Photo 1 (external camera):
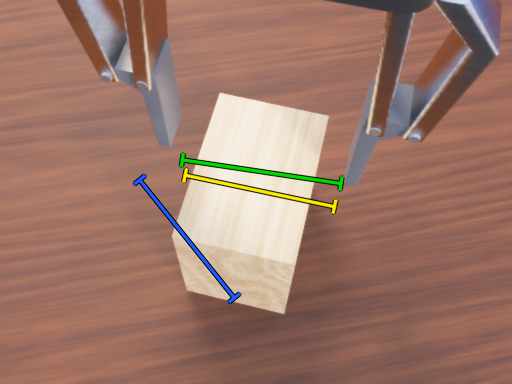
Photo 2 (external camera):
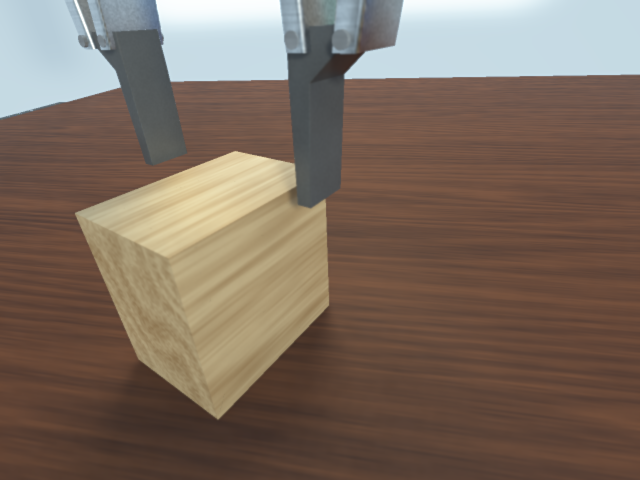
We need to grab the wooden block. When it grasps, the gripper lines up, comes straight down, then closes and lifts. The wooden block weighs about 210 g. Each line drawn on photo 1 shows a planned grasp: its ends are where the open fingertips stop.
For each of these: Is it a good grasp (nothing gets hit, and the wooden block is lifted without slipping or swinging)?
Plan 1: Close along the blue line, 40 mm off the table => No.
